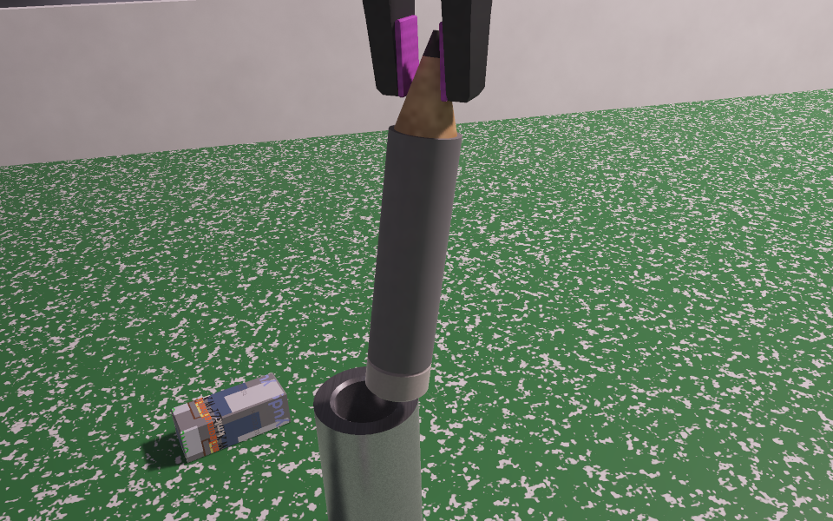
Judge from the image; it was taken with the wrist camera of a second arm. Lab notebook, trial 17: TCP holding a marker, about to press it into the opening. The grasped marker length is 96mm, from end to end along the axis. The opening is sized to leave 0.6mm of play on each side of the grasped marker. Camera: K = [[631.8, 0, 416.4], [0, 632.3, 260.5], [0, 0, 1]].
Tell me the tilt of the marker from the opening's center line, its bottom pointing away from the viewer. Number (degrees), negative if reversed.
-5
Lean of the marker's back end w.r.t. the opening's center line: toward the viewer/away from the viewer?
away
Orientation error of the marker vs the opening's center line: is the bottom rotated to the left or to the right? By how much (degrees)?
8° left
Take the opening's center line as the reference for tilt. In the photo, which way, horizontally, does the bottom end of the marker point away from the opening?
Left
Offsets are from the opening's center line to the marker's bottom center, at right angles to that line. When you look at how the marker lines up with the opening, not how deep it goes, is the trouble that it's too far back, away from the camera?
No
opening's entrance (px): (366, 398)
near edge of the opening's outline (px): (366, 420)
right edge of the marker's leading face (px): (424, 386)
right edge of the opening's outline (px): (398, 395)
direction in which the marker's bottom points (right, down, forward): [-0.11, 0.92, 0.37]
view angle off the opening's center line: 51°
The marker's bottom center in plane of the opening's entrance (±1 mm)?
no
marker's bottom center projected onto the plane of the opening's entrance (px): (397, 408)
